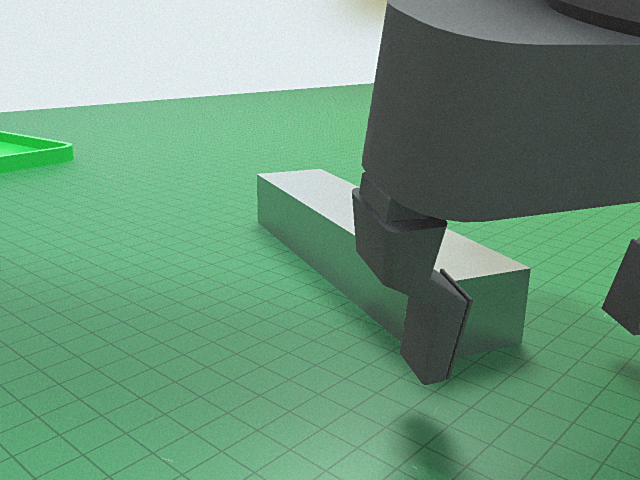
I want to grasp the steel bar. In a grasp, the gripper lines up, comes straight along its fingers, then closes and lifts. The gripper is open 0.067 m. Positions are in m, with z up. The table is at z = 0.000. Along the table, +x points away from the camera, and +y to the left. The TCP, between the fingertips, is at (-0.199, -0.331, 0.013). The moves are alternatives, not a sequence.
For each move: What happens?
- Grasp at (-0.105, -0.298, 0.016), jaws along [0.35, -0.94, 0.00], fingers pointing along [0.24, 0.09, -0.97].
It's held firmly, and lifts cleanly.
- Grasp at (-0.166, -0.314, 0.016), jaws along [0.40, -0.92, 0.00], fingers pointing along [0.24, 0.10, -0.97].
It swings in the fingers, since they grip too far from its center of mass.
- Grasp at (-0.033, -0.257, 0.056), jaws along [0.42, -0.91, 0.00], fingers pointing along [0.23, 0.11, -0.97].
The fingers miss it, and close on air.
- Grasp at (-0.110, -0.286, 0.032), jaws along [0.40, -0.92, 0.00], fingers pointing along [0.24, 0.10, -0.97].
The fingers miss it, and close on air.
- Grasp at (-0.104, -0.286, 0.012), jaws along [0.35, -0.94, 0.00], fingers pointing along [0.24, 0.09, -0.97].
It's held firmly, and lifts cleanly.
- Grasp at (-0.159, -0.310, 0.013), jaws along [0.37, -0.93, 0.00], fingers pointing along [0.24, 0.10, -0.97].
It swings in the fingers, since they grip too far from its center of mass.
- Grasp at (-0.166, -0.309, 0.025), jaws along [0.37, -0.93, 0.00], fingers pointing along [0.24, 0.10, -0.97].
It swings in the fingers, since they grip too far from its center of mass.
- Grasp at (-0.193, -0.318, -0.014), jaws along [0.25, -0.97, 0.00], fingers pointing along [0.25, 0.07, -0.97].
A finger hits the table on the way in.
